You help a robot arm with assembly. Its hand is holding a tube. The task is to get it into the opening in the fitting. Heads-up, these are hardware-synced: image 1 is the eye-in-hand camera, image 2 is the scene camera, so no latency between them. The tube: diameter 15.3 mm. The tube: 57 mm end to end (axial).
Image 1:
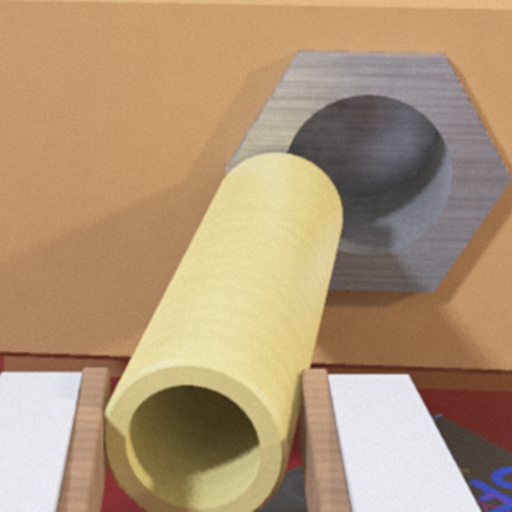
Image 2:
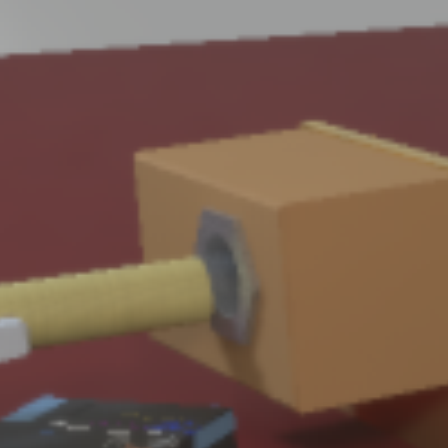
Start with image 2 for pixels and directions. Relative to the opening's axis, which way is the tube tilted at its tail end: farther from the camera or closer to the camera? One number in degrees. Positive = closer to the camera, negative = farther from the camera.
-6
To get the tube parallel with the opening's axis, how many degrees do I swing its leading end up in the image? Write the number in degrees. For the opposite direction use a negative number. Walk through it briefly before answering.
Leading end at (201, 289)
30 mm back along its center line: (75, 308)
If it were straight, that would be at (79, 310)
The difference has a component of 3.0 px up in the image
At about 4.43 px/mm, that's 3.0 / 4.43 = 0.7 mm
Its tail end leans asin(0.7 / 30) = 1° that way, so its leading end points down in the image
Answer: 1
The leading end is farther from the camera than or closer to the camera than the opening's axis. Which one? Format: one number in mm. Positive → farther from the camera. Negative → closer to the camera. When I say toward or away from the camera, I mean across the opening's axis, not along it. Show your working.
Image 2: leading end at (201, 289), opening at (221, 276)
Image 1: leading end at (277, 214), opening at (367, 175)
Let g be the gap along the axis, d the offset away from image 2's camera, and s the offset downward in image 2
s ≈ 2.2 mm
In image 2 it looks 5.1 mm out along the axis: 0.92 g + 0.38 d = 5.1
In image 1 it looks -11.0 mm across the axis (right is positive): -1.0 d + 0.08 s = -11.0
Solving: g = 0.9 mm, d = 11.2 mm
Answer: 11.2
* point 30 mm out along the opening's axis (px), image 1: (379, 269)
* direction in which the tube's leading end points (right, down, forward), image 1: [0.17, -0.27, 0.95]
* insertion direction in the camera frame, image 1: [0.07, -0.27, 0.96]
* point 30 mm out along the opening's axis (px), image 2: (98, 297)
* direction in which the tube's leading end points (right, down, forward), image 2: [0.90, -0.17, 0.40]
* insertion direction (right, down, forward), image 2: [0.85, -0.20, 0.49]
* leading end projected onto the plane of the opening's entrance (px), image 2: (205, 289)
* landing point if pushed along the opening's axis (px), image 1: (278, 212)
